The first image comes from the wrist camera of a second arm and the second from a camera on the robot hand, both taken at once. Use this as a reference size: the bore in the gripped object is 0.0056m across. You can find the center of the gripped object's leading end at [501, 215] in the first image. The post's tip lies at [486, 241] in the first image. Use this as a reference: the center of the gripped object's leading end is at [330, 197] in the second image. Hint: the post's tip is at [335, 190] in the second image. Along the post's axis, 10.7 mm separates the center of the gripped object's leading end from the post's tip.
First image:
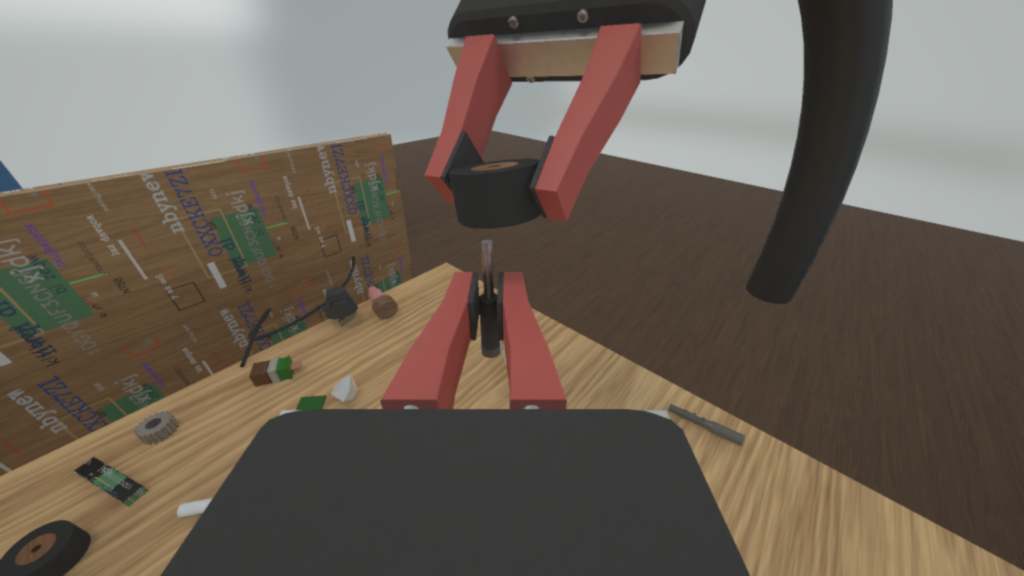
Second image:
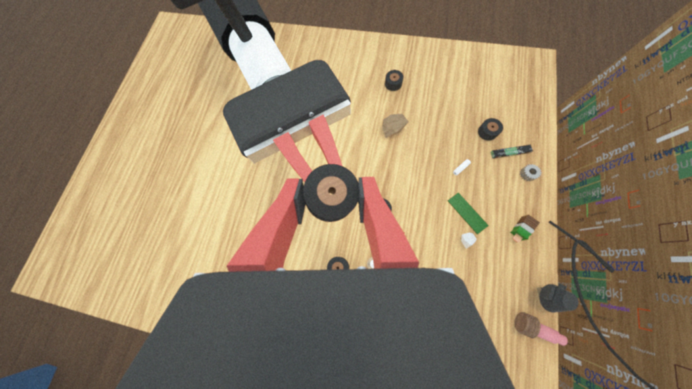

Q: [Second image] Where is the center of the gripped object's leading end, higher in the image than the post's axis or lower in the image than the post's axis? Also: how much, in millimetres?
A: lower, 7.4 mm
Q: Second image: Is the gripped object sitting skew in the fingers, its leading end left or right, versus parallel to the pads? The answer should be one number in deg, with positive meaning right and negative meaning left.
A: -7
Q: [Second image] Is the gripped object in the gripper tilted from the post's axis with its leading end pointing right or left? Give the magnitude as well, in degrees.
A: left, 7 degrees
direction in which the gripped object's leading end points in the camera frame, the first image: [0.12, 0.89, 0.44]
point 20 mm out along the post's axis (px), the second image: [334, 185]
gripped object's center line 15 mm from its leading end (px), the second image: [331, 192]
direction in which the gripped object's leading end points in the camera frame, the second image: [-0.12, 0.20, 0.97]
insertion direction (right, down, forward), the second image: [0.01, 0.20, 0.98]
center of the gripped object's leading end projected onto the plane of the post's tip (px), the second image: [331, 199]
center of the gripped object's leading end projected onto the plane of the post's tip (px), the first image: [501, 238]
